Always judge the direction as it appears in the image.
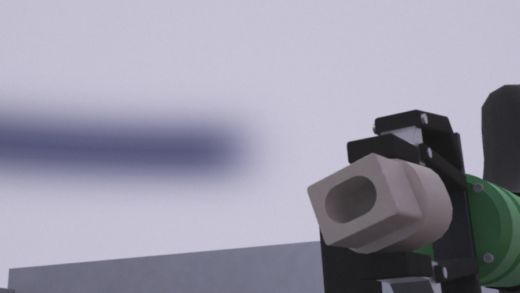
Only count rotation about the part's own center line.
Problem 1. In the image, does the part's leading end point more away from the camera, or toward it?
toward

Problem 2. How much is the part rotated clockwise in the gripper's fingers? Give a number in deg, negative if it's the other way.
-16

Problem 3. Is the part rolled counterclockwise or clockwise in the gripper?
counterclockwise
